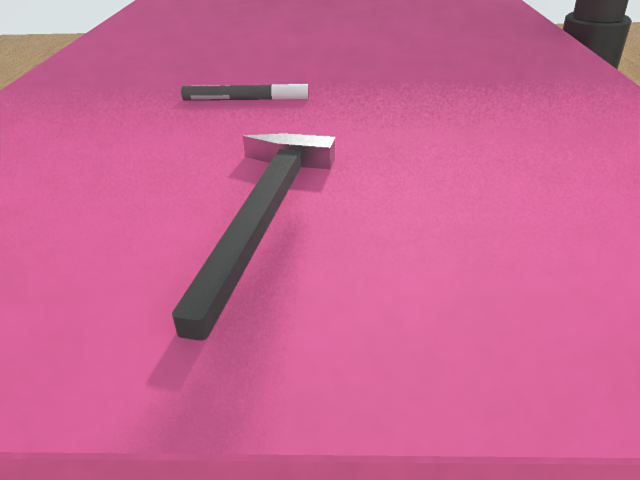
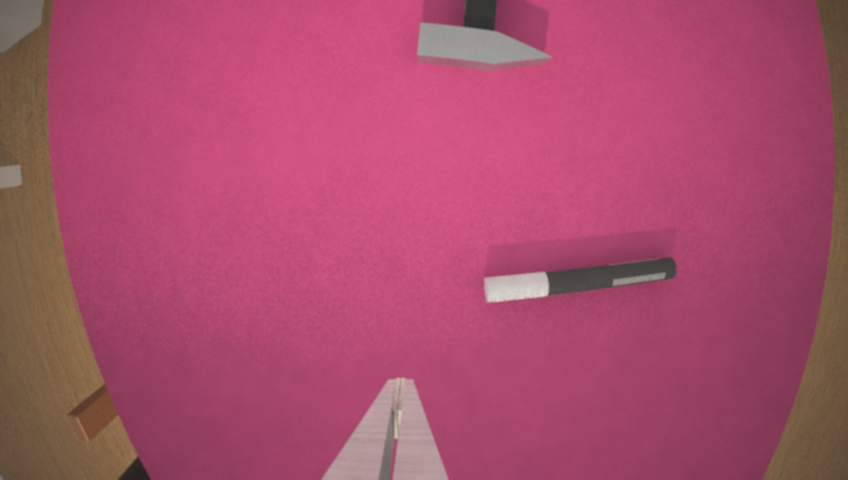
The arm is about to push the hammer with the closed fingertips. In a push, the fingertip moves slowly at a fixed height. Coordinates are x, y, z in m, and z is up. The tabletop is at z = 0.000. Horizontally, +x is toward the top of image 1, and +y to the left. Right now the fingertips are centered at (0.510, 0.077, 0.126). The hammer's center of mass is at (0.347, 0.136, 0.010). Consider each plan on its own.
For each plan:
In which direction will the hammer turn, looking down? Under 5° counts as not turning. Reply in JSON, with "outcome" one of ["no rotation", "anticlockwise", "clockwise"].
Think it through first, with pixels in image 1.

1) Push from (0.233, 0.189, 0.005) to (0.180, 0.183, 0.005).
Center of mass: (290, 159)
Path: (204, 244) to (198, 296)
Looking along the push, its line passes 0.065 m right of the center of mass.
The fingertip meets that side 71° from head-on, so it slides along it, and the force ends up near the center of mass.
Answer: {"outcome": "no rotation"}

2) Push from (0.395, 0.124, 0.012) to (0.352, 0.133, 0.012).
Center of mass: (290, 159)
Path: (306, 133) to (293, 154)
Looking along the push, its line passes 0.001 m left of the center of mass.
That leaves almost no lever to turn it.
Answer: {"outcome": "no rotation"}
